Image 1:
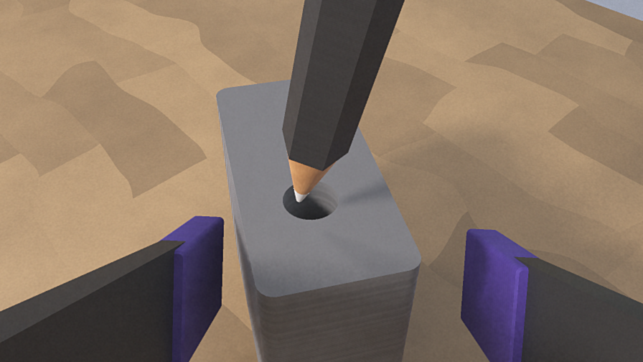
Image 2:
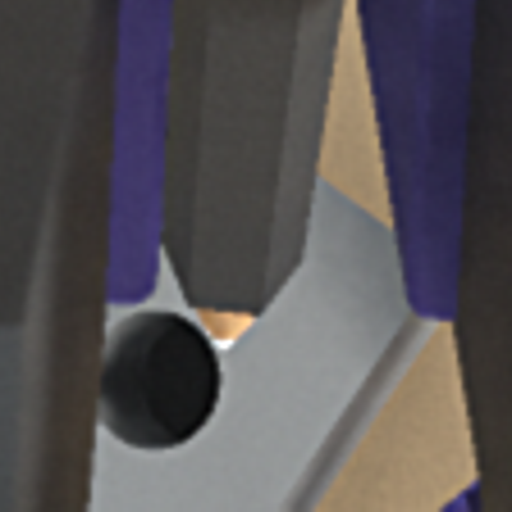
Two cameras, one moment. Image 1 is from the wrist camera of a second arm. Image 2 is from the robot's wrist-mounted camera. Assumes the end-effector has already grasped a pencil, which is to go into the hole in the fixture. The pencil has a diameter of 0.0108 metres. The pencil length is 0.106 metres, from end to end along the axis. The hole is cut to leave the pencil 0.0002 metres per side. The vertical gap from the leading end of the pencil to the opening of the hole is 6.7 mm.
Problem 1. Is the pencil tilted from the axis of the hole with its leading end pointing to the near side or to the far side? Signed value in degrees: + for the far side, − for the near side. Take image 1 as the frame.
19
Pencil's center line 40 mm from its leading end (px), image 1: (338, 54)
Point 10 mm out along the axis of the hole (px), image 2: (137, 379)
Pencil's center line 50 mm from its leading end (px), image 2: (248, 84)
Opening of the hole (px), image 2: (154, 379)
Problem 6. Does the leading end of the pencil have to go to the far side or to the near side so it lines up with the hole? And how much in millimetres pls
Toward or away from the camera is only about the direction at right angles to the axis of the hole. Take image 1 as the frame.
Far side, 6.8 mm
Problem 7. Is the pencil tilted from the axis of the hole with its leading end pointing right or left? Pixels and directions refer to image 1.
Left
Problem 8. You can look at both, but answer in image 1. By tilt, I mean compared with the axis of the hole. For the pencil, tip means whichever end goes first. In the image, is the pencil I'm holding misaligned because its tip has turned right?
No
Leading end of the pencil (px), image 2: (222, 342)
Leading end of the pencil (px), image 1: (299, 199)
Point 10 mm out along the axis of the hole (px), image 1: (310, 161)
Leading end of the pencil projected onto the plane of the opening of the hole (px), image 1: (299, 224)
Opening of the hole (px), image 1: (310, 199)
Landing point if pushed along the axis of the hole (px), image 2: (231, 343)
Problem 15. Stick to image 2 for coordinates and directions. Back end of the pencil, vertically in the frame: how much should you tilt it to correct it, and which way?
18°, down
